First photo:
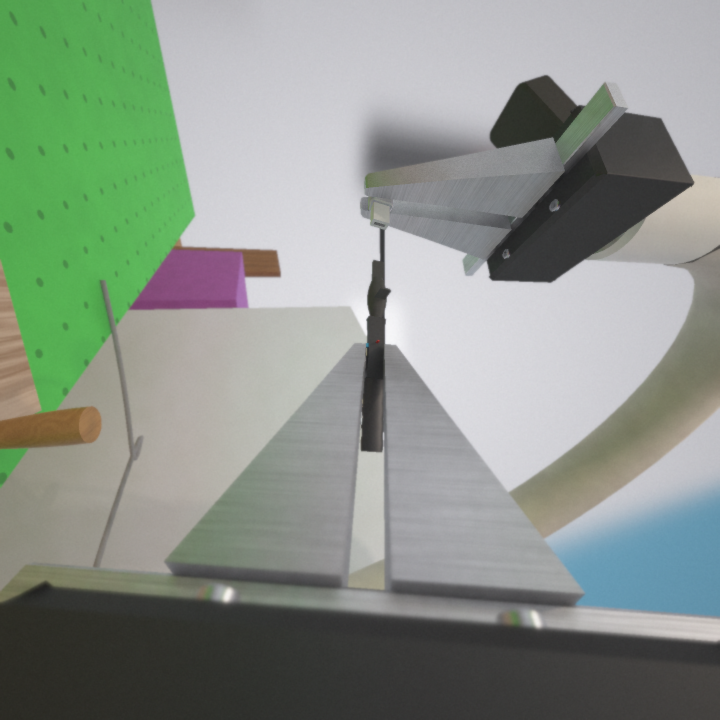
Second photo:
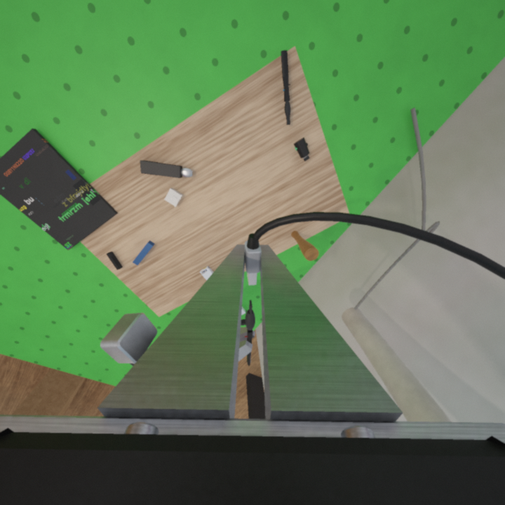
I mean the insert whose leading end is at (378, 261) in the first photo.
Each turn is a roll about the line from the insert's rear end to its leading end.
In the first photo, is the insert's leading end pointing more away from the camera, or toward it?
away

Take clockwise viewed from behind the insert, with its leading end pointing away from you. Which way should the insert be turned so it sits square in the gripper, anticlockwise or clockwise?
anticlockwise

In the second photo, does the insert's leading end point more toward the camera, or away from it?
toward

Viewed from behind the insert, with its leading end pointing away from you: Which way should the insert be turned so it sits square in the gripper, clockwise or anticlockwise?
anticlockwise
